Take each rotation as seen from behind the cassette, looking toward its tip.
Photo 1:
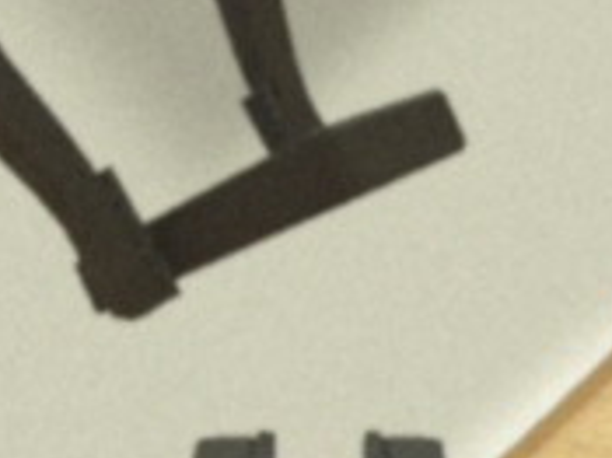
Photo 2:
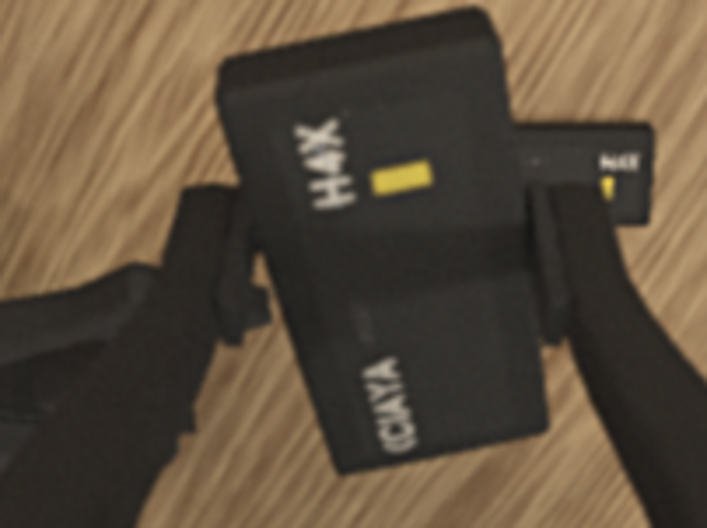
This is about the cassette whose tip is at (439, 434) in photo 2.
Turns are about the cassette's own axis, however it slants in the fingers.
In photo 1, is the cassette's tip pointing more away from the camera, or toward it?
Toward

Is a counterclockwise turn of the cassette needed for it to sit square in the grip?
No

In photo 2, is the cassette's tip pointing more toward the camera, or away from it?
Away
